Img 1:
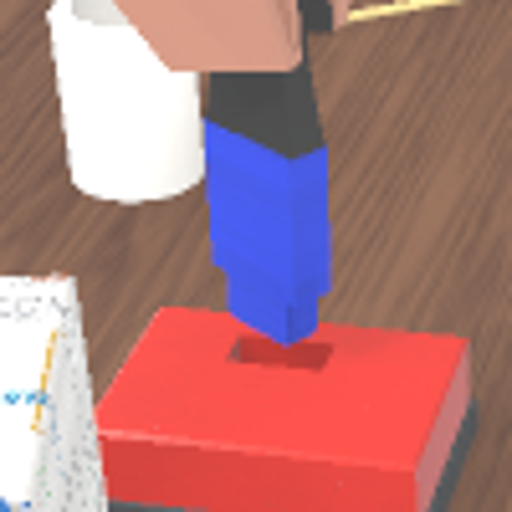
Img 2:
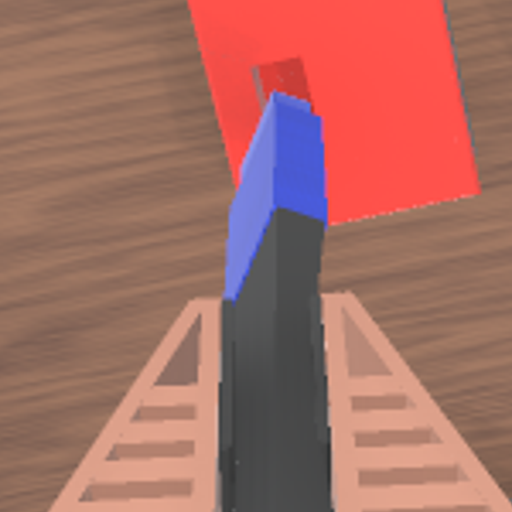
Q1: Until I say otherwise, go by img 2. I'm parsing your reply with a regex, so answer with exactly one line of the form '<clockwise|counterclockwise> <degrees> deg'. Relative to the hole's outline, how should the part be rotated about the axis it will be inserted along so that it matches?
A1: counterclockwise 33 deg
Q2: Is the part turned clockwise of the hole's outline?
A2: Yes.
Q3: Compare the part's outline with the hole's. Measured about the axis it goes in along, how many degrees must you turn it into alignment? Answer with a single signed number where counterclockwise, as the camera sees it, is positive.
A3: +33 degrees
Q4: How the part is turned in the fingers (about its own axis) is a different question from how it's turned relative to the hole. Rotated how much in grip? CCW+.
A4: -22°
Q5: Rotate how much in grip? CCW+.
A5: +22°
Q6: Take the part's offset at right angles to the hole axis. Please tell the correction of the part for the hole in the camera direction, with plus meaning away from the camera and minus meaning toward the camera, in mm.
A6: -1.7 mm
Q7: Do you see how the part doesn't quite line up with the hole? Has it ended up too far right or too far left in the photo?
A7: It's ended up too far left.
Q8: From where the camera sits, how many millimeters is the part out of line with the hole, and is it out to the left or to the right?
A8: 1.6 mm, to the left
